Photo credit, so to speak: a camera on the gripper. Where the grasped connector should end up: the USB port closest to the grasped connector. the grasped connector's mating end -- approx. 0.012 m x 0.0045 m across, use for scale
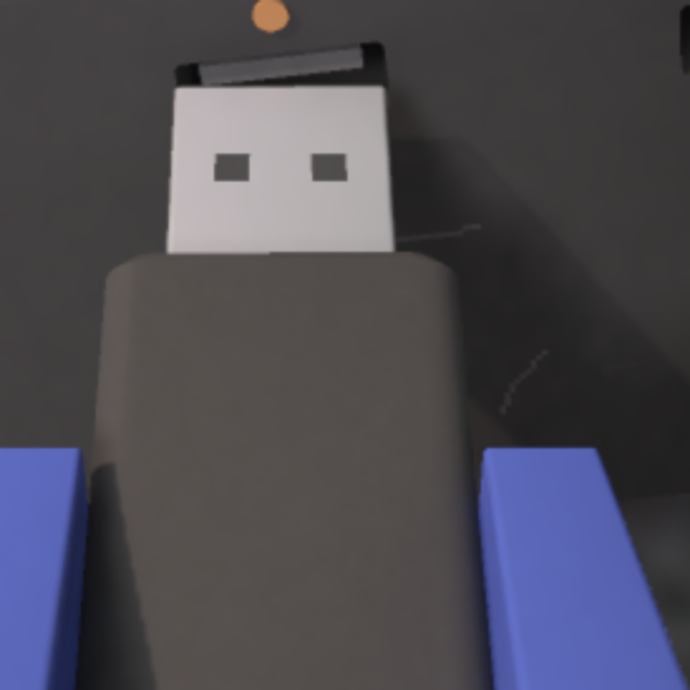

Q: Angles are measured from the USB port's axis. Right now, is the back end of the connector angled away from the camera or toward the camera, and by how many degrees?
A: Away from the camera, 18 degrees
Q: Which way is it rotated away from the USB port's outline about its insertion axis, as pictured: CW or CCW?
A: CW
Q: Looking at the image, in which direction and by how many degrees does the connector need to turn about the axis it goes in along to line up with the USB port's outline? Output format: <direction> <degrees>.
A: counterclockwise 8
